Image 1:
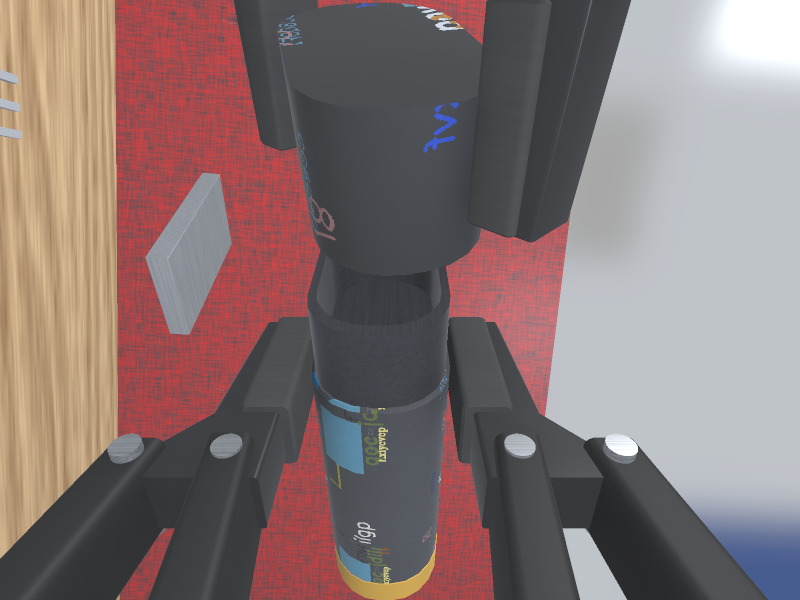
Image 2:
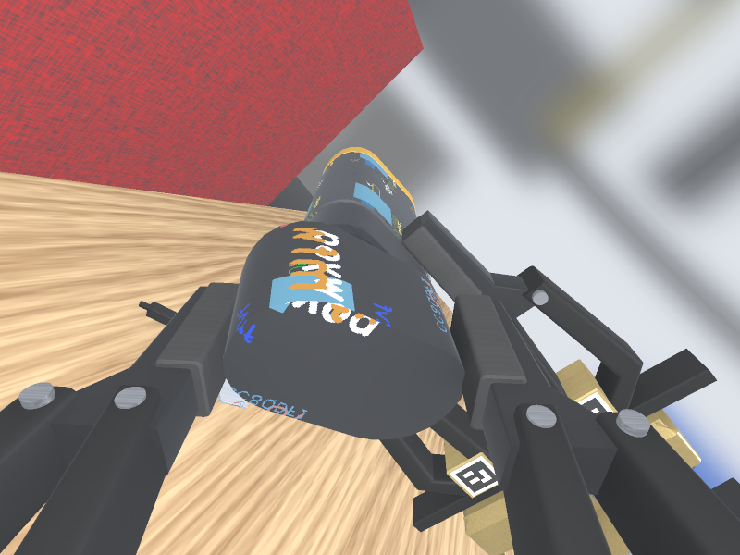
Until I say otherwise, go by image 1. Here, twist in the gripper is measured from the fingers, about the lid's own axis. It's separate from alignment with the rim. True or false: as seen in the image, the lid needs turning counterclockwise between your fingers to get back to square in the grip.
True
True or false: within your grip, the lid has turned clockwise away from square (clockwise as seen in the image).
True
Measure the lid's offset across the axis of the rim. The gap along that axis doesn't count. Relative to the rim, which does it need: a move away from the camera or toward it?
toward
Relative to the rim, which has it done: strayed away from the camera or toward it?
away
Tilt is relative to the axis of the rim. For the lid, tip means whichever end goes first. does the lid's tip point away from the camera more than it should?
yes
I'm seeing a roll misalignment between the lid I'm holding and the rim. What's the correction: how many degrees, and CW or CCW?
14.0° CW
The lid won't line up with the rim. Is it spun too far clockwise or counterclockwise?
It's spun 14.0° too far counterclockwise.
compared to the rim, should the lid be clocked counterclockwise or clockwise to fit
clockwise
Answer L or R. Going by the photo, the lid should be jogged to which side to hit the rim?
L
